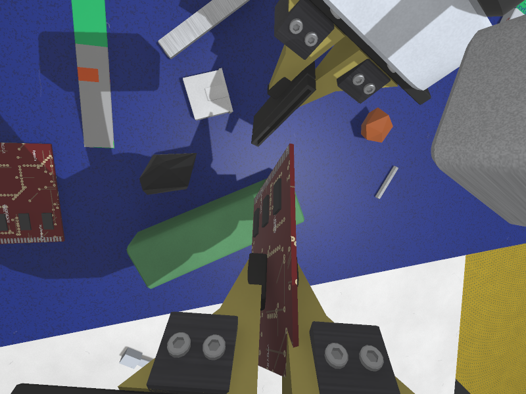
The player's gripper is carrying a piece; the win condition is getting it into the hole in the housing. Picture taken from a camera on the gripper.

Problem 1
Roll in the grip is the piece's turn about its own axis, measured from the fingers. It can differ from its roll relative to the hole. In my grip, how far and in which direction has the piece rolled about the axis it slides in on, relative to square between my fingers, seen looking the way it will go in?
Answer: 15° clockwise
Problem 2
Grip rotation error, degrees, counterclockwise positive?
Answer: -15°
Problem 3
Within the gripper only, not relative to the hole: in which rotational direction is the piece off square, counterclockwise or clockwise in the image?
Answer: Clockwise
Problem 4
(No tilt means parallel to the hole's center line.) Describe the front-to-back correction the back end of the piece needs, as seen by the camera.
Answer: Leaning toward the camera
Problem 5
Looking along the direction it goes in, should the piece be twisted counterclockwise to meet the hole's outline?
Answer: No.
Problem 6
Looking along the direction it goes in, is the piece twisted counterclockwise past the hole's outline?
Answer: Yes.
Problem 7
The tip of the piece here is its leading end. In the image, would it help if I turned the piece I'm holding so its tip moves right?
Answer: Yes
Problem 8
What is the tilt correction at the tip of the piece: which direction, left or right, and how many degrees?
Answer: Right, 2°
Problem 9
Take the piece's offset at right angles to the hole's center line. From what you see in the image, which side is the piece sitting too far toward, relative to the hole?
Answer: The left
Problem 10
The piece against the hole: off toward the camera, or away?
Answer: toward the camera
